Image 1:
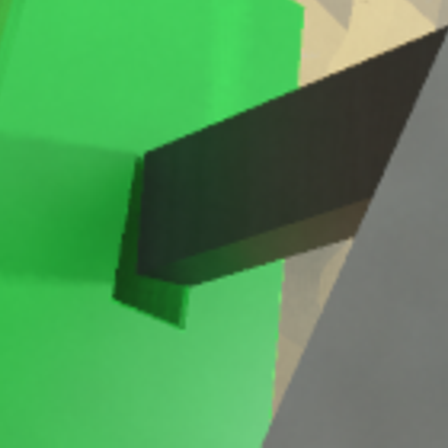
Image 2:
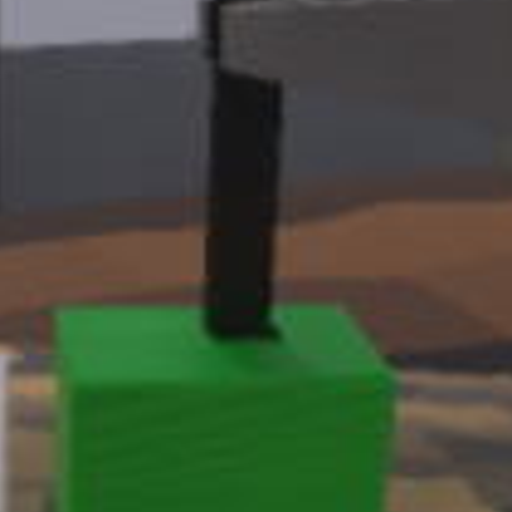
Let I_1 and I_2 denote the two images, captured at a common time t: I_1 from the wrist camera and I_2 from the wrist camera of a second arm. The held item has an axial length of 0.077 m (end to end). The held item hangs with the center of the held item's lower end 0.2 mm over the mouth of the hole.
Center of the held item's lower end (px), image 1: [164, 219]
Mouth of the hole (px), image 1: [159, 241]
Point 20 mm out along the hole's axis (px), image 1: [315, 188]
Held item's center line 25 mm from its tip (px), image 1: [362, 148]
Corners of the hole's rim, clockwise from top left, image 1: [139, 160], [200, 189], [181, 325], [114, 298]
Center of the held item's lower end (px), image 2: [235, 332]
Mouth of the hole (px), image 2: [246, 333]
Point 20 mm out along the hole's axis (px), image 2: [252, 219]
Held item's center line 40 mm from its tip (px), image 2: [246, 99]
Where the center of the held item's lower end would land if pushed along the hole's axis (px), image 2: [235, 333]
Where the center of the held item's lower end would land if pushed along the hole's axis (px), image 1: [163, 219]
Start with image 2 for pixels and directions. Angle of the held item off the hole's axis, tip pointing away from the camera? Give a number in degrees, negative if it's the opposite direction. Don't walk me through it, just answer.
0
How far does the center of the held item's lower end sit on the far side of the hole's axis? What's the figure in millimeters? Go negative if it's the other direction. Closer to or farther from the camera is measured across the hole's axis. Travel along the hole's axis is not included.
-0.3
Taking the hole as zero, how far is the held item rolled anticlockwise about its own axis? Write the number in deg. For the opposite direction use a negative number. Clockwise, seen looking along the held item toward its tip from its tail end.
7
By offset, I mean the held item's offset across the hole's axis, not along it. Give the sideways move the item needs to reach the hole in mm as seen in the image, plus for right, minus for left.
+1.9 mm
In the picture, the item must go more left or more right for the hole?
More right
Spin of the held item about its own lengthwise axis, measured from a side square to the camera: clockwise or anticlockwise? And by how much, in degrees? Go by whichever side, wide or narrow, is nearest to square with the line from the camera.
Hard to tell from this view: somewhere between 5 deg clockwise and 33 deg anticlockwise. A closer look or another angle would help.
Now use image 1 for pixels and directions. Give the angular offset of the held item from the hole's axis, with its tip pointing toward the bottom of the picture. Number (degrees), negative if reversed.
0
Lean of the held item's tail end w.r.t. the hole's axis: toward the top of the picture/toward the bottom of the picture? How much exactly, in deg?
0 deg
